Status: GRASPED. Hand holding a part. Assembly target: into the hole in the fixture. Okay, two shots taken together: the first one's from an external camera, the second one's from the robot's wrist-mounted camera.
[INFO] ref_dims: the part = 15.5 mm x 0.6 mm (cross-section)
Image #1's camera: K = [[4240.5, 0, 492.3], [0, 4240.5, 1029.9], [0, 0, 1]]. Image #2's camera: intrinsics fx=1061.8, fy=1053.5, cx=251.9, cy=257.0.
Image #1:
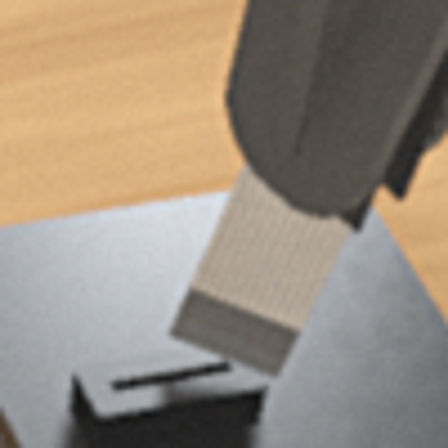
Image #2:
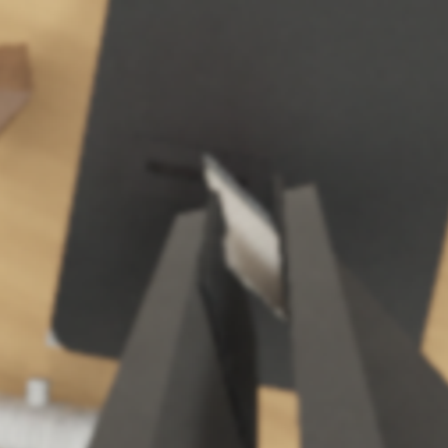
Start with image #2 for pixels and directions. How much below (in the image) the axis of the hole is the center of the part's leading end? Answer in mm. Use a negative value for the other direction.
2

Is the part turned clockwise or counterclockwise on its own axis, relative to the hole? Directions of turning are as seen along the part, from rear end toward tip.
clockwise

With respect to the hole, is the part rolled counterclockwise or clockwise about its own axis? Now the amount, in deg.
35 degrees clockwise

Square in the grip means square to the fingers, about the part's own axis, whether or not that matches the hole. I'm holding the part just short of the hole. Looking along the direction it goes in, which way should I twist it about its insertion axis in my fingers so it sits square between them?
Clockwise

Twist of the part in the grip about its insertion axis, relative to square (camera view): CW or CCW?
CCW

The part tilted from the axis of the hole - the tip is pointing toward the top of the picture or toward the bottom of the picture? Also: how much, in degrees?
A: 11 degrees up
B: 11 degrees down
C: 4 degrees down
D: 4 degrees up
A

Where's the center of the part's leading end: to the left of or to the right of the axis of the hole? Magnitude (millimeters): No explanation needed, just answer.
7 mm right

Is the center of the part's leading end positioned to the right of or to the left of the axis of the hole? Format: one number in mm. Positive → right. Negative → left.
7

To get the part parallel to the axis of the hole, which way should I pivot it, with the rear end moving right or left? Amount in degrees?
3 degrees left

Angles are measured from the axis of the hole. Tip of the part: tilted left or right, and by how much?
Left by 3°

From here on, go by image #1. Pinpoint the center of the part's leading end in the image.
[222, 356]

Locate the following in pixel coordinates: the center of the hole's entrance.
[172, 376]

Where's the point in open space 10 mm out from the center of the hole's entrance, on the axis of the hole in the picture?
[182, 318]

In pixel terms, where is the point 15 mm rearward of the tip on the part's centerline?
[257, 283]

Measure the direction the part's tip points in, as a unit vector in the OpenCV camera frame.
[-0.34, 0.50, 0.80]

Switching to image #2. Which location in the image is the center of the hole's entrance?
[197, 175]

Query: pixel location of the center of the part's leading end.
[236, 186]

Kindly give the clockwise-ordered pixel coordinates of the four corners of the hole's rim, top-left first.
[149, 161], [246, 180], [244, 189], [147, 171]

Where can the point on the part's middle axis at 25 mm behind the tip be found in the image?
[250, 230]

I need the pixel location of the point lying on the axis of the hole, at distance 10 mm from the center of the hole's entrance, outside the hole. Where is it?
[196, 179]

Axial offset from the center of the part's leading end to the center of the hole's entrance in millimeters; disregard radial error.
2 mm

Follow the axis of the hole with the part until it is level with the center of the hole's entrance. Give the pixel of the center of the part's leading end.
[235, 185]

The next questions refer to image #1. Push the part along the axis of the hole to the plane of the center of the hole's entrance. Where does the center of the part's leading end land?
[220, 369]

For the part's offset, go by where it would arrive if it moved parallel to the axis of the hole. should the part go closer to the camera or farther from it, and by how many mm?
closer to the camera, 3 mm
